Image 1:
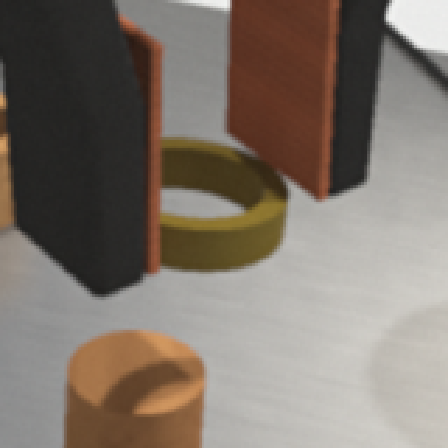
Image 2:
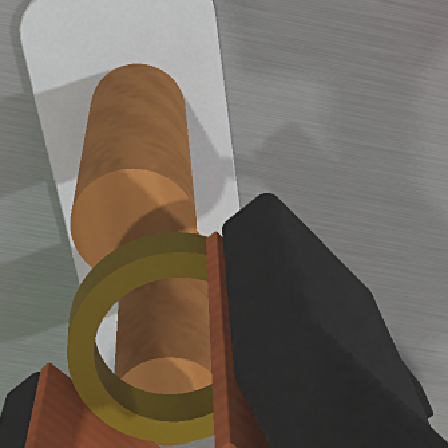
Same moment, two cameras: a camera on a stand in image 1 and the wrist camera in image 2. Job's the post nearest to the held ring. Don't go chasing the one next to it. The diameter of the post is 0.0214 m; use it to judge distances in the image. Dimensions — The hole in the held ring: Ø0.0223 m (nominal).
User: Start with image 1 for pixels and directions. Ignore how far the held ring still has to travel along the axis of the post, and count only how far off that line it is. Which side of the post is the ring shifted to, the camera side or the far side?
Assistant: The camera side, 2 mm.

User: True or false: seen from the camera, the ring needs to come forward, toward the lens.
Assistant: False

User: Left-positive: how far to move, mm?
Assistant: 6 mm

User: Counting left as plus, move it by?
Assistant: 6 mm

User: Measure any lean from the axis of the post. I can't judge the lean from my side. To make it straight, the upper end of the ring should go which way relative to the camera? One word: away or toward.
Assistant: toward

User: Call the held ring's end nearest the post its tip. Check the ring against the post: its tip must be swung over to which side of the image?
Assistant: Right
